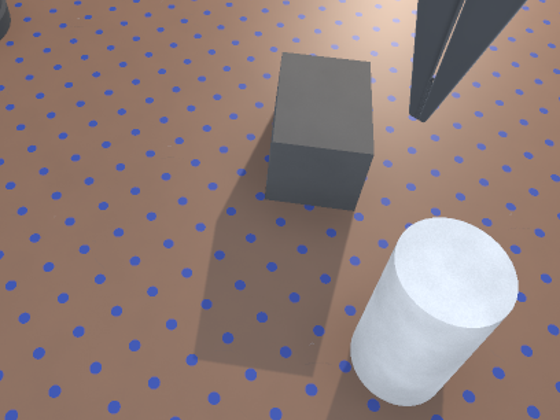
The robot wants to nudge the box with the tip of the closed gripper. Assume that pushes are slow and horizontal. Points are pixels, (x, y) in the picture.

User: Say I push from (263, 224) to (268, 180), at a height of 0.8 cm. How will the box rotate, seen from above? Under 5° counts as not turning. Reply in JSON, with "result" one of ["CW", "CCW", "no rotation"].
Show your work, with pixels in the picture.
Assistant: In the picture, it goes mostly up.
The center of mass is at (317, 130). Projected to the push's height, it's at (313, 151).
The push's line passes left of the center of mass.
Pushing up, left of the center of mass, turns it clockwise.
Answer: {"result": "CW"}
